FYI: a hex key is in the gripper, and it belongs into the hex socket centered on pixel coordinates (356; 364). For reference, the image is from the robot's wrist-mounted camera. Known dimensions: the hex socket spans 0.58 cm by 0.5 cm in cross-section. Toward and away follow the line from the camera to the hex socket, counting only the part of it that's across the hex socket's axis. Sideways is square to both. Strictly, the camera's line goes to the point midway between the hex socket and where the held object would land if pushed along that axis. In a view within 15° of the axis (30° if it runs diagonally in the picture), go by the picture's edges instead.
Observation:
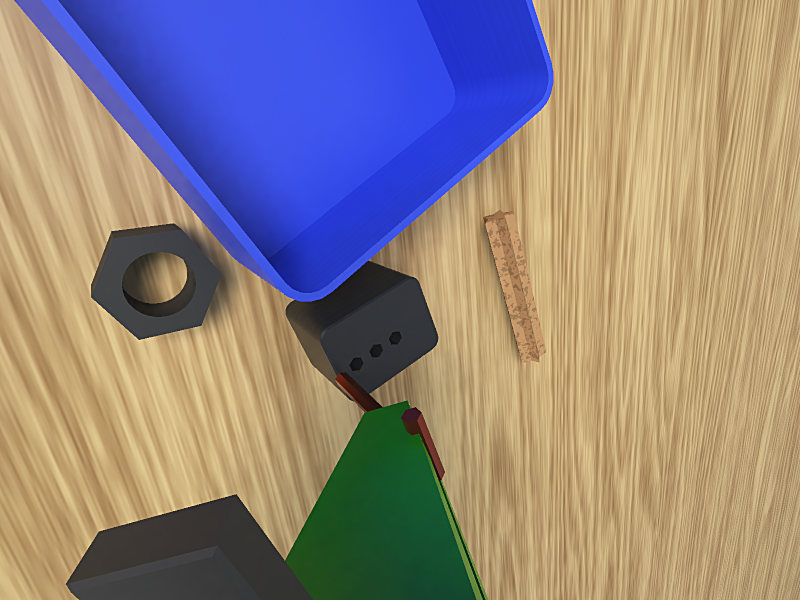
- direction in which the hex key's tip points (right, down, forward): [-0.52, -0.29, 0.80]
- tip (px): [341, 378]
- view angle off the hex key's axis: 37°

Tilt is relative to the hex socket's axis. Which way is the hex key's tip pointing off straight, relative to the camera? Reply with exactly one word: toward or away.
toward
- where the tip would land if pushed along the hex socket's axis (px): [337, 374]
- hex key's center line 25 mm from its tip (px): [376, 412]

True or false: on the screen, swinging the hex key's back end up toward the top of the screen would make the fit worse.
False

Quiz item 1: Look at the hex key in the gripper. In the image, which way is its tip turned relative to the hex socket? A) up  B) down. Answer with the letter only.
A
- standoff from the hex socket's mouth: 3 mm
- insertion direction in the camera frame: [-0.53, -0.24, 0.82]

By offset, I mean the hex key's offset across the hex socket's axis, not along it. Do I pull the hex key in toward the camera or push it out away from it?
Push it out away from the camera, 3 mm.

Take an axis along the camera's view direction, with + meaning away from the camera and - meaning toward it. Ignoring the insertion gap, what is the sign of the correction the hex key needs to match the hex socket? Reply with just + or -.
+
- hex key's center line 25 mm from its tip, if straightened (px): [376, 408]
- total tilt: 3°
